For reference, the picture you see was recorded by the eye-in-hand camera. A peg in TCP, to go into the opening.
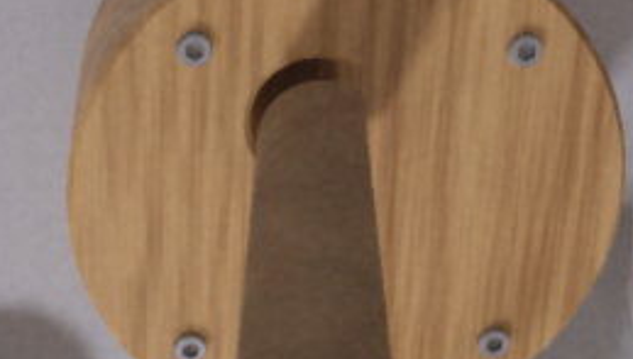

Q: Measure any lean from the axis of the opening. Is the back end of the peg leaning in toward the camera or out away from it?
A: toward

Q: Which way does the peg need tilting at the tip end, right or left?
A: Left

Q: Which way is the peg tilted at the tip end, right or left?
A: Right

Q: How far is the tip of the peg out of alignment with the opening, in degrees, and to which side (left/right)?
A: 6.6 degrees, right
